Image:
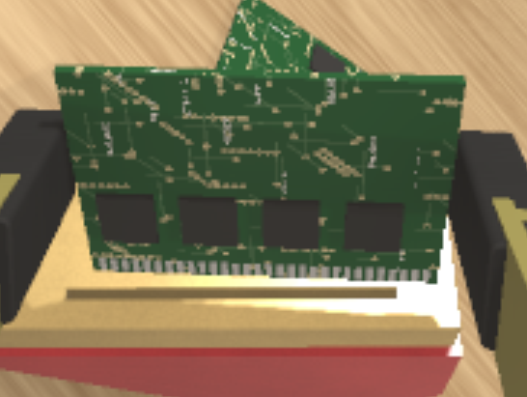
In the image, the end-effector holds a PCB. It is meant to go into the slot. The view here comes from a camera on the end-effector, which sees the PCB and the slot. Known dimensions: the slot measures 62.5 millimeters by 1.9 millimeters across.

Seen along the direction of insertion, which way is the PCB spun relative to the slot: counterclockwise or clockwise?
It's spun clockwise.
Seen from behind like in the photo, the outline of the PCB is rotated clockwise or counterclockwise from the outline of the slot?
clockwise
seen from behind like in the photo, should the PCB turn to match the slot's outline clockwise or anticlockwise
anticlockwise
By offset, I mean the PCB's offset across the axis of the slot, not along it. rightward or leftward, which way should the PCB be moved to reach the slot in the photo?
leftward
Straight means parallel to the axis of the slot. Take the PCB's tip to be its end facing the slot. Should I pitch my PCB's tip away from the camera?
Yes.
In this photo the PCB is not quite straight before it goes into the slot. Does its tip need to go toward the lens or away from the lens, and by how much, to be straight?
Away from the lens, 15°
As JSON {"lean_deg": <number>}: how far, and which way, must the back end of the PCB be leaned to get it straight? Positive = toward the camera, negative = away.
{"lean_deg": 15}
